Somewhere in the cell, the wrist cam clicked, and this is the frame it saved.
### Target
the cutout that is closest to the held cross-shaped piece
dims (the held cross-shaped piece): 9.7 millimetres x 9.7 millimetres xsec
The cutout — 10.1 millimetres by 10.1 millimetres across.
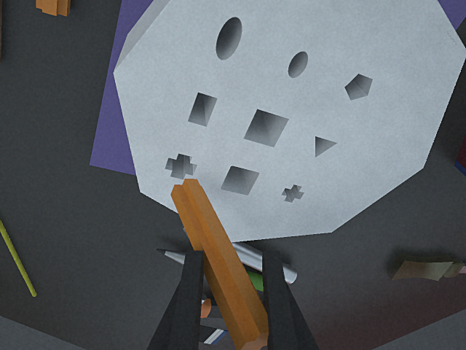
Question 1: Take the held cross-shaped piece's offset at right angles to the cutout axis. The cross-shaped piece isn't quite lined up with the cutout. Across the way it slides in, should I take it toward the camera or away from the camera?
toward
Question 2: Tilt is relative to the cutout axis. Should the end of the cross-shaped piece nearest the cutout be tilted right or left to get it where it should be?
right
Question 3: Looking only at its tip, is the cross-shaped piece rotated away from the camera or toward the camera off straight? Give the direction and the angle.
Toward the camera, 5°
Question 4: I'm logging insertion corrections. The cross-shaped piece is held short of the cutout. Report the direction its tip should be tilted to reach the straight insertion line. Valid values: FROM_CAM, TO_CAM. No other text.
FROM_CAM
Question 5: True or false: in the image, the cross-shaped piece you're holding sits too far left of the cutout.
False
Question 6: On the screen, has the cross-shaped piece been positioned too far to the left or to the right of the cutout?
It has been positioned too far to the right.
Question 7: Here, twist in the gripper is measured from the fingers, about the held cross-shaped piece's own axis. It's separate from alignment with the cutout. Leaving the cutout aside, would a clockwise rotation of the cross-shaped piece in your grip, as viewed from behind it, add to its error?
Yes
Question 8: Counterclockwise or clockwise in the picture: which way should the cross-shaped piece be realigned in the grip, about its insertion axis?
counterclockwise
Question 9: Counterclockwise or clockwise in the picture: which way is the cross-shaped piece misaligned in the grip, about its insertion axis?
clockwise
